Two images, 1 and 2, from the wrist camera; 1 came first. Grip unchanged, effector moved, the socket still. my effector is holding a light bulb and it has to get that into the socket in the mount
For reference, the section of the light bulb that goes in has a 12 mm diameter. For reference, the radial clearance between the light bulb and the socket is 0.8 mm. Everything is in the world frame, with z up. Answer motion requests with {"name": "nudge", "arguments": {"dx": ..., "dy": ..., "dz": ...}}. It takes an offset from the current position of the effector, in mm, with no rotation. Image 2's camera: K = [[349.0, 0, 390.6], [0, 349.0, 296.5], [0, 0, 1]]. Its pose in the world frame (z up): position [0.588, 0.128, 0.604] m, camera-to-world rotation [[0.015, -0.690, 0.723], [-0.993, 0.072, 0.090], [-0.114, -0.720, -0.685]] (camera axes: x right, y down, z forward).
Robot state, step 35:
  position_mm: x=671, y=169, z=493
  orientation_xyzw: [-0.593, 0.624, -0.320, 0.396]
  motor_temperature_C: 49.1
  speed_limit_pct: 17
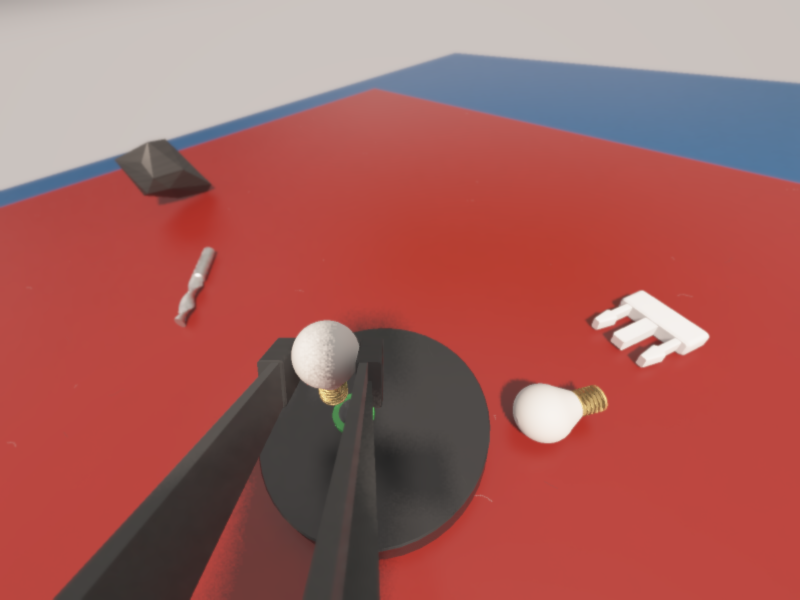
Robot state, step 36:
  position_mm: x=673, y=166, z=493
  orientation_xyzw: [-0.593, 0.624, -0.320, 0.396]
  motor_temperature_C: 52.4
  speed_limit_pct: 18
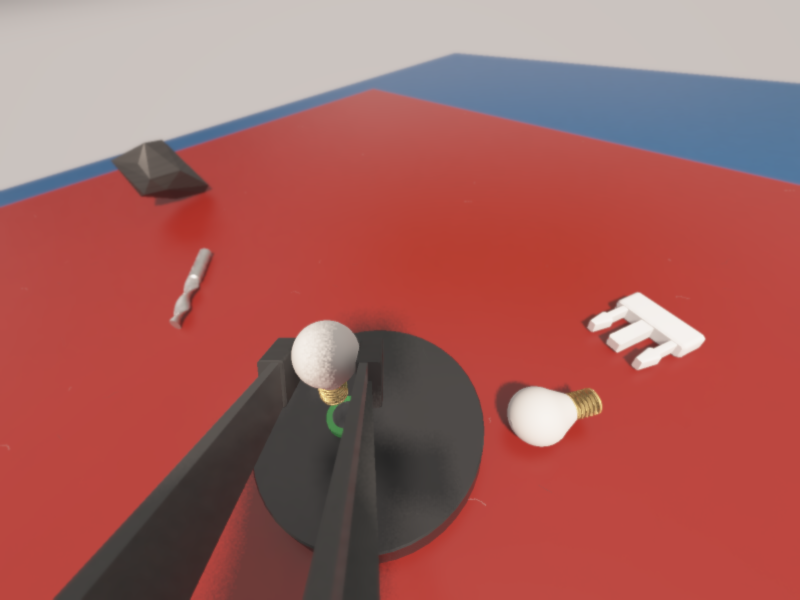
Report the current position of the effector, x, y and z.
x=673, y=166, z=493
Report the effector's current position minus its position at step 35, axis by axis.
x=2, y=-3, z=0
